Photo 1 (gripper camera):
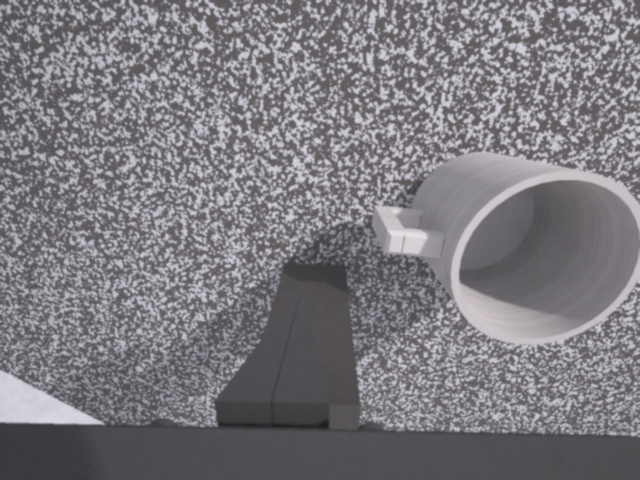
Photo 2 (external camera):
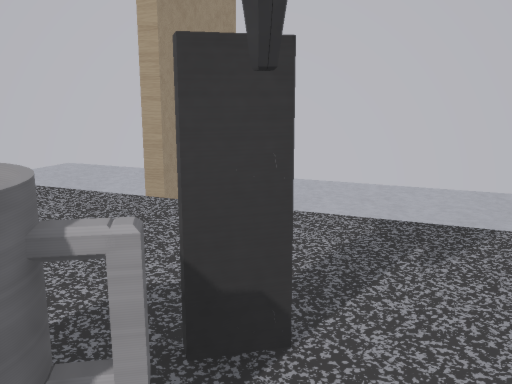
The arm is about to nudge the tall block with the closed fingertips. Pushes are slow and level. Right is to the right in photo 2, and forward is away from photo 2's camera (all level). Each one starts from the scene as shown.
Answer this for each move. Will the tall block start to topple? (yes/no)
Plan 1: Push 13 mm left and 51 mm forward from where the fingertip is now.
yes
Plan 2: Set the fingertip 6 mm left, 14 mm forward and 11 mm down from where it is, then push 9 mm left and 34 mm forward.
yes
